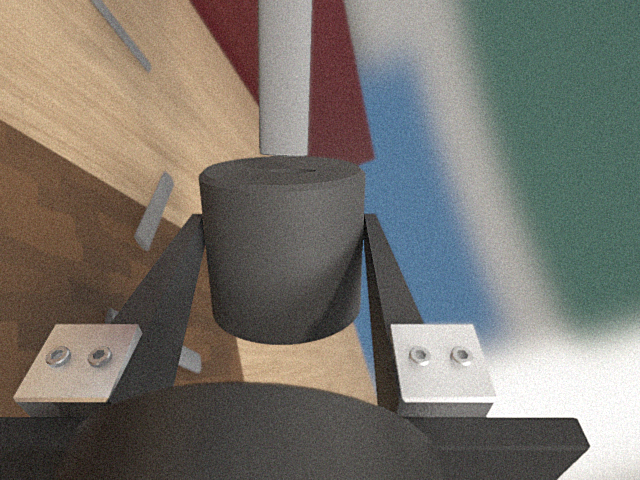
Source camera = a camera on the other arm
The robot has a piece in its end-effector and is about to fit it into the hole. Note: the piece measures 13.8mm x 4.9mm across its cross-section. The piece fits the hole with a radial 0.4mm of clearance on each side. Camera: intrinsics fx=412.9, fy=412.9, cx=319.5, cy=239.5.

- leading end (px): (283, 155)
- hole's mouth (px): (291, 170)
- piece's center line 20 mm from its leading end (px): (284, 80)
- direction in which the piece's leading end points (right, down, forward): [-0.04, 0.94, 0.35]
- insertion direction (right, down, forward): [0.00, 0.94, 0.35]
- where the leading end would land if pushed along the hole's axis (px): (283, 173)
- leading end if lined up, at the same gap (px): (291, 152)
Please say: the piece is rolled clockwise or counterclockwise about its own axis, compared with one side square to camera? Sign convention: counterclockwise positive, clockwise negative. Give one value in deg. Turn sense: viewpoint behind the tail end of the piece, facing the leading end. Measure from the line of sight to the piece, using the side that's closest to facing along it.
-4
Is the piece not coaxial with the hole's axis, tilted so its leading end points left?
yes
